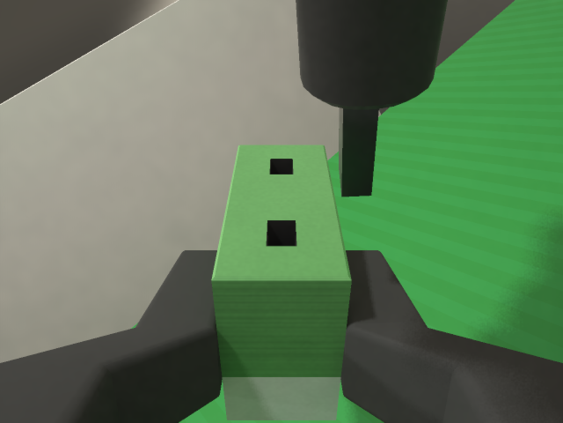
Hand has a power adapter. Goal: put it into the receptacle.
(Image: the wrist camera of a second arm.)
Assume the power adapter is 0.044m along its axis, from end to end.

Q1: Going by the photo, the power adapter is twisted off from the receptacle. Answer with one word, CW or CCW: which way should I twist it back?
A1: CCW
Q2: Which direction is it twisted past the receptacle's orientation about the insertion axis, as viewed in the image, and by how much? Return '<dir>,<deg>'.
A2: clockwise,1.9
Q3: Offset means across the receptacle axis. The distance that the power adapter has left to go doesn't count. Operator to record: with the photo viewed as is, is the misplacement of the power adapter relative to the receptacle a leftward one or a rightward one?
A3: Rightward
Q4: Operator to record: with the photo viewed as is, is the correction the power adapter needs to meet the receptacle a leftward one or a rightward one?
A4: Leftward
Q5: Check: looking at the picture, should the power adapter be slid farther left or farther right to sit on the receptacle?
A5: Farther left
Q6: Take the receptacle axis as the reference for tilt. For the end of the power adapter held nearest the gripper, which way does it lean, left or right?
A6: left
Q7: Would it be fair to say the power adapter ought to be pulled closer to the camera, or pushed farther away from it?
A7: pulled
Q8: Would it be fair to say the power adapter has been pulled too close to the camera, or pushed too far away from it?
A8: pushed
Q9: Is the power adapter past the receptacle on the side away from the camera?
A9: Yes
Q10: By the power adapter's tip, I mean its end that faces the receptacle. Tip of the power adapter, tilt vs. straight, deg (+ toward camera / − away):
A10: -14.6°
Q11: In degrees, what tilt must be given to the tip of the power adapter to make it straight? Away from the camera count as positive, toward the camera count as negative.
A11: -14.6°
